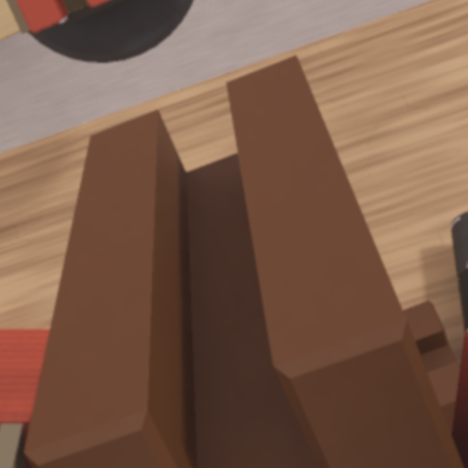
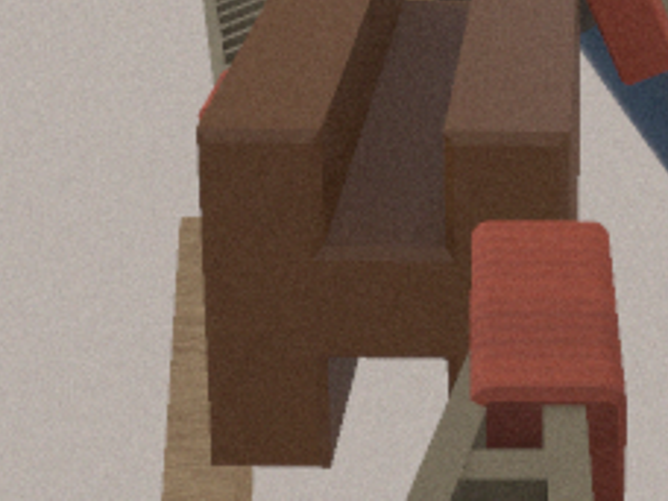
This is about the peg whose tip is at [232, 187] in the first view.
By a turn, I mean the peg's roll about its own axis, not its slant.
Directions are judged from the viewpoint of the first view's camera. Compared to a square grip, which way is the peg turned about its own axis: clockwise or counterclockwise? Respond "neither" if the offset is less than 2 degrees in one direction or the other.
Counterclockwise
